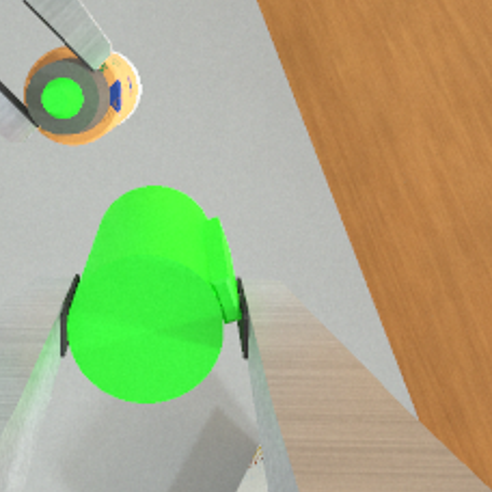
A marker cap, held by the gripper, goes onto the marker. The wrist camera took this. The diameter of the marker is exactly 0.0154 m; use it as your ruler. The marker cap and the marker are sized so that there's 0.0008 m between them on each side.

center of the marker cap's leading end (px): [154, 241]
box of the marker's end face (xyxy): [42, 87, 67, 113]
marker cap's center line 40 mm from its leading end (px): [147, 315]
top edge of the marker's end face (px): [54, 87]

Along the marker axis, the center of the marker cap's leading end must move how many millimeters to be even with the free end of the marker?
Unclear when looking along the axis: roughly 0 to 13 mm. A look from the side would help.
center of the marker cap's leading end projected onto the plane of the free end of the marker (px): [155, 239]
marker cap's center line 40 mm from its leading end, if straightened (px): [141, 295]

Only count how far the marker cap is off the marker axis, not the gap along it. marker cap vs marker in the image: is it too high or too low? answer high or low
low

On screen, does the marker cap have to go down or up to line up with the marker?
Up

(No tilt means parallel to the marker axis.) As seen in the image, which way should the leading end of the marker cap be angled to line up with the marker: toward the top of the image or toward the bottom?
bottom

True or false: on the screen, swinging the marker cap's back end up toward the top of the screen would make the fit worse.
False
